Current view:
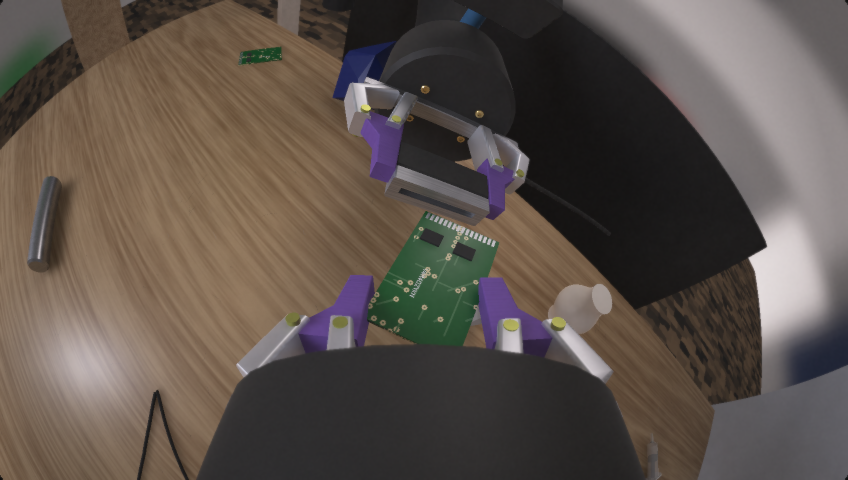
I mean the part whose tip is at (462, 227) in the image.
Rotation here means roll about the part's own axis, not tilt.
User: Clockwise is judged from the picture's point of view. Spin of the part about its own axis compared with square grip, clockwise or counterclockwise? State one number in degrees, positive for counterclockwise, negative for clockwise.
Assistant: -9

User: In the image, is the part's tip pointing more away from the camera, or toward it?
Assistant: away

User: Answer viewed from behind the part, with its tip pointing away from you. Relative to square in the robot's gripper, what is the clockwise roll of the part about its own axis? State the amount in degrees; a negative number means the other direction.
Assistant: +9

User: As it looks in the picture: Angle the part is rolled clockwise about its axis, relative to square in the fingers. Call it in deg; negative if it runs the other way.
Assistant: +9
